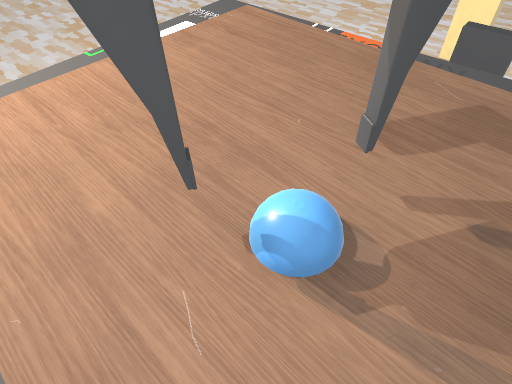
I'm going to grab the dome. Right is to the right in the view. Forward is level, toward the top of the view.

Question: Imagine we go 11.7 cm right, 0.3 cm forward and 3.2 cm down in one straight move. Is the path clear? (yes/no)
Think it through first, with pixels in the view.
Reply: Path of the gripper's tip: (281, 164) to (457, 195)
Height above the table: 4.4 cm to 1.2 cm
After 5.5 cm, a finger hits the dome at (290, 203).
Answer: no
